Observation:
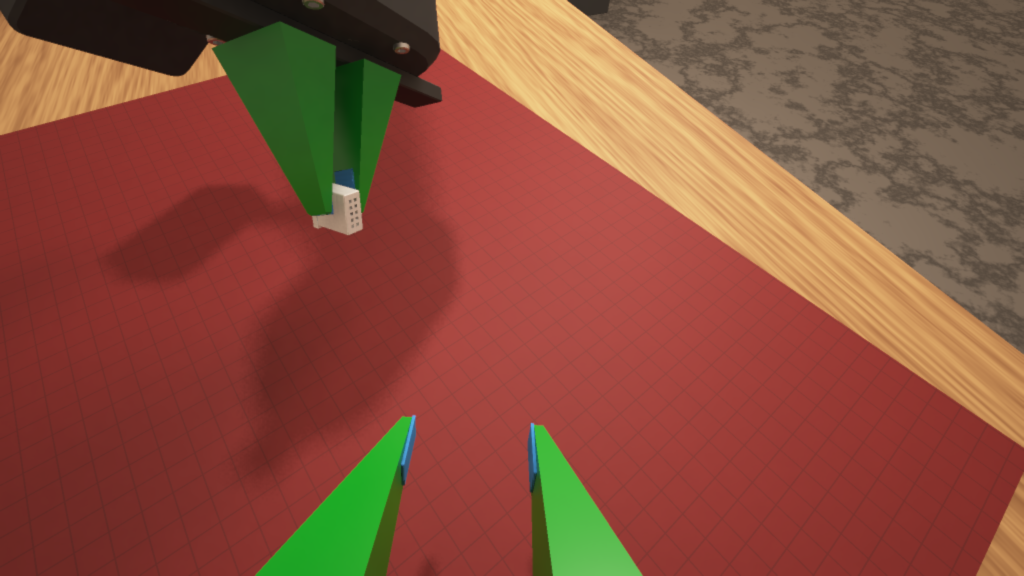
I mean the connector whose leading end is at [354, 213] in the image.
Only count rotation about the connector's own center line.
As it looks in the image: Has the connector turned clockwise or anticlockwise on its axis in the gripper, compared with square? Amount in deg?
17° anticlockwise
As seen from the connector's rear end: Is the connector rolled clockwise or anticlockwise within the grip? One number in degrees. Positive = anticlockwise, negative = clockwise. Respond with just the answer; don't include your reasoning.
-17
